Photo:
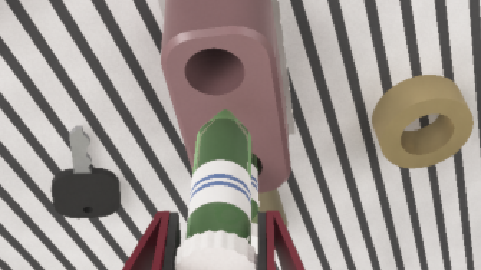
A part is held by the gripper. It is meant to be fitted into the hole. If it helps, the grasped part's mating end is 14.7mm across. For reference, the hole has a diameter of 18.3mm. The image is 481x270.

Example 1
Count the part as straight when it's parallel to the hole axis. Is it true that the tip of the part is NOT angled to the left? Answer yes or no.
yes

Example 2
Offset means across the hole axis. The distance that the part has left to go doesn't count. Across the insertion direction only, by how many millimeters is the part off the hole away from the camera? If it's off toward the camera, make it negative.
-4.3 mm

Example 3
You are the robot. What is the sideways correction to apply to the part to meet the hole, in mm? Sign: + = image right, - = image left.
-3.2 mm

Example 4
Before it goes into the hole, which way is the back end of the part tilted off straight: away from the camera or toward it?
The back end is tilted 10° toward the camera.
